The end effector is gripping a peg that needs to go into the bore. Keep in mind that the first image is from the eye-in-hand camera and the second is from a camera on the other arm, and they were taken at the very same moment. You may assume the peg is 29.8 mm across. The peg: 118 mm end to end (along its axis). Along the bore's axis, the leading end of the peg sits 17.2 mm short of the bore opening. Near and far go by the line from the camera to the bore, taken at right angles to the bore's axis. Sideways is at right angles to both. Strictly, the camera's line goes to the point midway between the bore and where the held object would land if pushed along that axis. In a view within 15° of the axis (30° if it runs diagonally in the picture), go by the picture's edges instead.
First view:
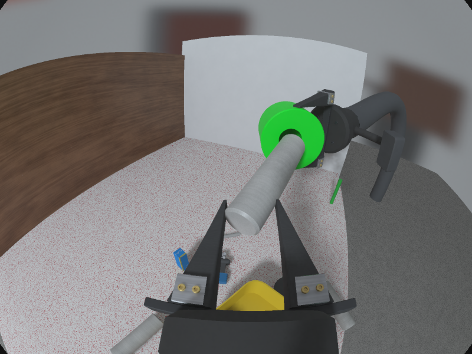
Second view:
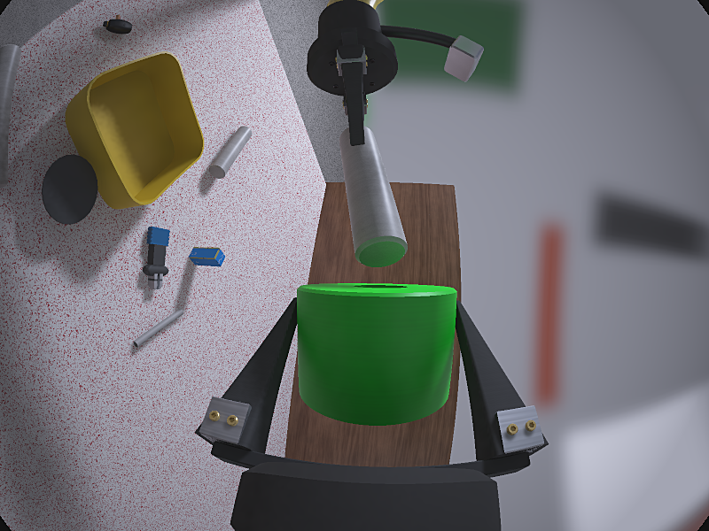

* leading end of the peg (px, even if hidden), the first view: (293, 145)
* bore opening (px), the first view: (290, 140)
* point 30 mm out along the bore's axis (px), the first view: (296, 150)
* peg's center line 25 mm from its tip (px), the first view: (286, 156)
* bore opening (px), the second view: (380, 286)
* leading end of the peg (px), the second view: (382, 255)
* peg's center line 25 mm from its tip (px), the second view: (375, 221)
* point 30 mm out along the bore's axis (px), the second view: (381, 232)
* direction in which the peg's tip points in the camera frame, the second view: [0.11, 0.85, -0.52]
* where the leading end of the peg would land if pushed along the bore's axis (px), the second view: (381, 286)
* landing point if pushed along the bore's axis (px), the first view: (290, 139)
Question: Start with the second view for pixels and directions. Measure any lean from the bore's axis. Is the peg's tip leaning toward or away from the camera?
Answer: It's leaning toward the camera.
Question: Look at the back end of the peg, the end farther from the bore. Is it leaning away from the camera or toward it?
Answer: Away
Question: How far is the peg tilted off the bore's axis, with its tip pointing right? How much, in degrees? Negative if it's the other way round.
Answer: 10
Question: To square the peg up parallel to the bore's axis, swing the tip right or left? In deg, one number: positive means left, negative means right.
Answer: 10
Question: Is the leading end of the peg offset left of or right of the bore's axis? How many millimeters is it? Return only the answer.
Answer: right, 0.6 mm
